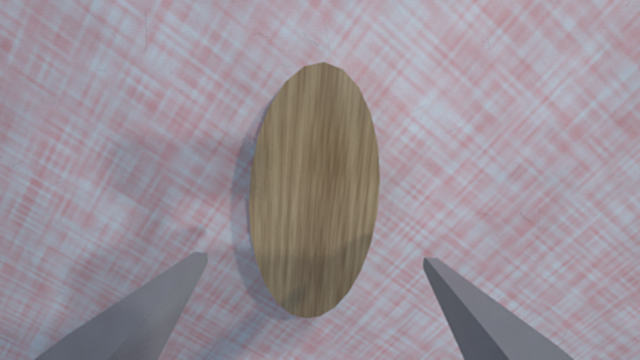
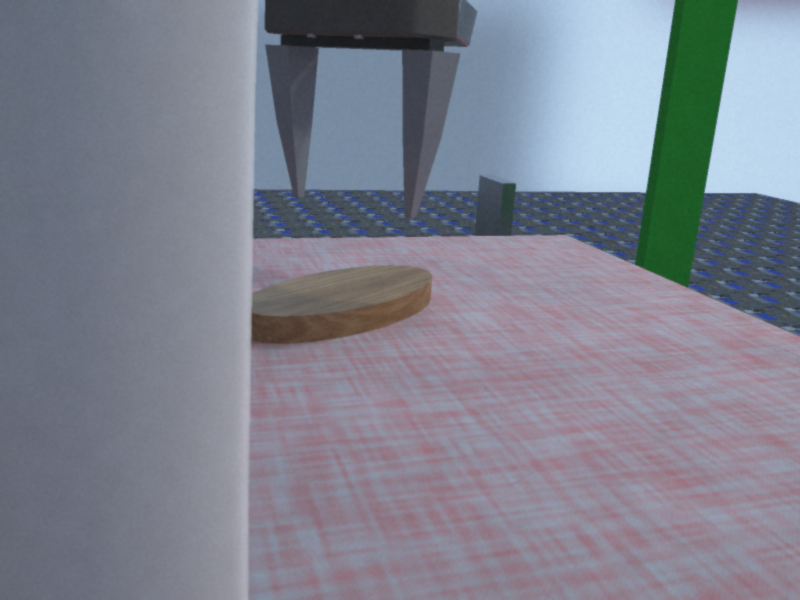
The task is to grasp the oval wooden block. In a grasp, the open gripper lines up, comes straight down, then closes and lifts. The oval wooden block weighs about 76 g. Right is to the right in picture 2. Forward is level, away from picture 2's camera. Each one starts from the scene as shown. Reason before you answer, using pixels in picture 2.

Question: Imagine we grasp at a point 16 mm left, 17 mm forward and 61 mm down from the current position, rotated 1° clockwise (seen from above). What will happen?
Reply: Open fingertips: (279, 282) and (373, 311)
Their height above the table: 4 mm
Way in: a finger hits the oval wooden block at (376, 293).
Answer: A finger hits the oval wooden block on the way in.

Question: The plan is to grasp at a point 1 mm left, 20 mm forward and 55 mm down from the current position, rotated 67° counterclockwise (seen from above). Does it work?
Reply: Open fingertips: (287, 293) and (404, 281)
Their height above the table: 10 mm
Way in: a finger hits the oval wooden block at (403, 273).
Answer: No
